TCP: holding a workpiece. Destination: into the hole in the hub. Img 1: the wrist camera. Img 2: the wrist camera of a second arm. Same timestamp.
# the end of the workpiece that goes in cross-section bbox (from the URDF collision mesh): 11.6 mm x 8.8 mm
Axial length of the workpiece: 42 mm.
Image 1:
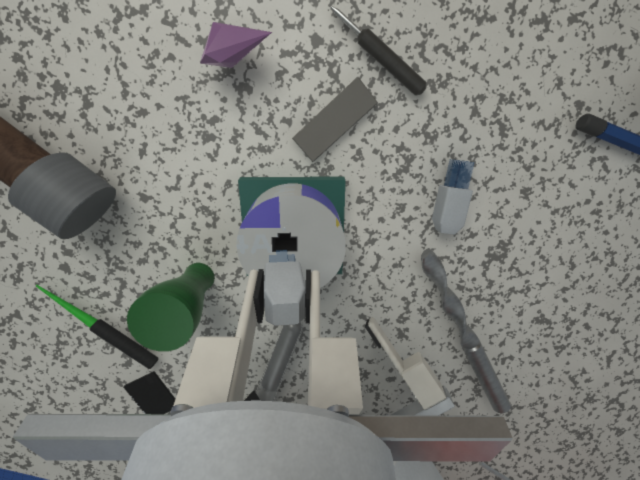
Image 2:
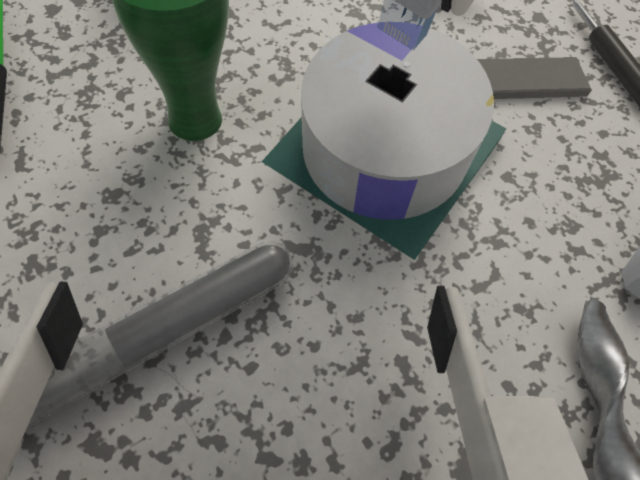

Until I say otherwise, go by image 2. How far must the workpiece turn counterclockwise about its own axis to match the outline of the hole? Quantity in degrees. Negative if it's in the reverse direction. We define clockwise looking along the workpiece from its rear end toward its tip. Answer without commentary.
+1
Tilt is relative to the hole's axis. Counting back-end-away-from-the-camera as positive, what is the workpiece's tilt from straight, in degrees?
-3 degrees
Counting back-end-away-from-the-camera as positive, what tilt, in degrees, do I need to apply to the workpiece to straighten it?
3 degrees
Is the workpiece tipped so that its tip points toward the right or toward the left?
Its tip points toward the left.
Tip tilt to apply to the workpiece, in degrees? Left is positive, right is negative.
-5°
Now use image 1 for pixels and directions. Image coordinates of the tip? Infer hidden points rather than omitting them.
(281, 260)
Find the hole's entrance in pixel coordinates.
(284, 244)
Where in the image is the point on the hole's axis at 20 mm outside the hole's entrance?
(281, 261)
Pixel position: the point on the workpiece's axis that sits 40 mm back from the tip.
(285, 311)
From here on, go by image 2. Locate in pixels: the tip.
(401, 31)
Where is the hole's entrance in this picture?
(391, 83)
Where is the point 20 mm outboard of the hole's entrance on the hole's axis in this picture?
(401, 32)
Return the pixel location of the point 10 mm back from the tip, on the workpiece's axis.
(411, 3)
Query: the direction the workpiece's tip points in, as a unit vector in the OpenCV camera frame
[-0.07, 0.34, 0.94]
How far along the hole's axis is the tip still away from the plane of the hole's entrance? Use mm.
20.0 mm
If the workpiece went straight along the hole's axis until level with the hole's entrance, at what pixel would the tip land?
(391, 82)
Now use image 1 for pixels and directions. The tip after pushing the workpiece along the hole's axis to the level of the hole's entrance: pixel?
(284, 244)
